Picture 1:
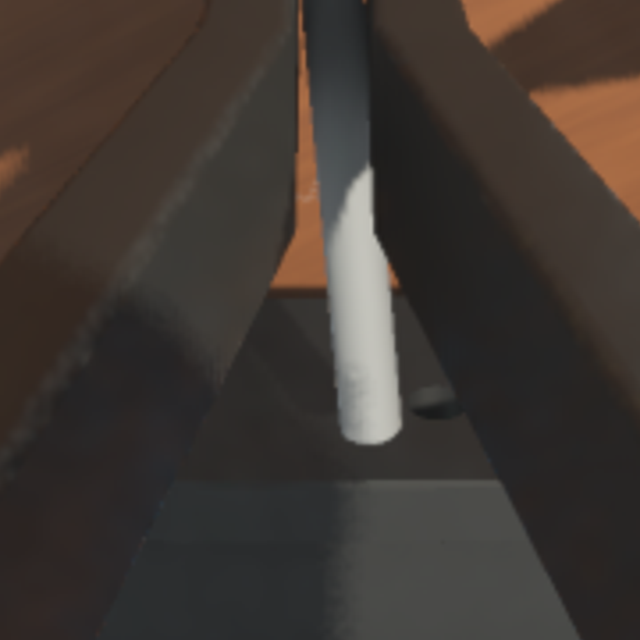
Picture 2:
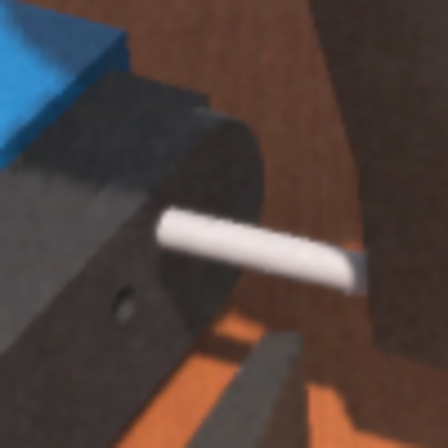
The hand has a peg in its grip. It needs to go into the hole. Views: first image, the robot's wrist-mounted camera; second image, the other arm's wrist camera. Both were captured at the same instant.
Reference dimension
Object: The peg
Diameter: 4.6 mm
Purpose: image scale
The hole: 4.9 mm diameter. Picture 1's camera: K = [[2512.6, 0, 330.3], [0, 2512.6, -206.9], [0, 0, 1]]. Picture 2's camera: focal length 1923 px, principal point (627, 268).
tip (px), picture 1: (371, 429)
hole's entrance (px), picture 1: (436, 403)
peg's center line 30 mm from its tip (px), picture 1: (339, 71)
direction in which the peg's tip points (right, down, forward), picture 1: [0.08, 0.94, 0.32]
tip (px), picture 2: (165, 227)
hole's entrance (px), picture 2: (123, 305)
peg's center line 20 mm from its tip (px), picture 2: (328, 266)
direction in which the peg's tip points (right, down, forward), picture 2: [-0.96, -0.22, 0.17]
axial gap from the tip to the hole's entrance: 0.0033 m
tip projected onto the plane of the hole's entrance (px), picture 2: (140, 220)
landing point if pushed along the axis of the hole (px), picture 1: (371, 466)
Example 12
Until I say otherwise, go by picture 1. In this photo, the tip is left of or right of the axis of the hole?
left
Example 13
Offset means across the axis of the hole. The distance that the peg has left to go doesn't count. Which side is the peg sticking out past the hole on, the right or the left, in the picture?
left
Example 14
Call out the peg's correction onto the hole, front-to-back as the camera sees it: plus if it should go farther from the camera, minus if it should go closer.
+8.8 mm
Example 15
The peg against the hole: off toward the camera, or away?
toward the camera
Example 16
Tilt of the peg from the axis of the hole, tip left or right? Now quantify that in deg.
right, 4 deg
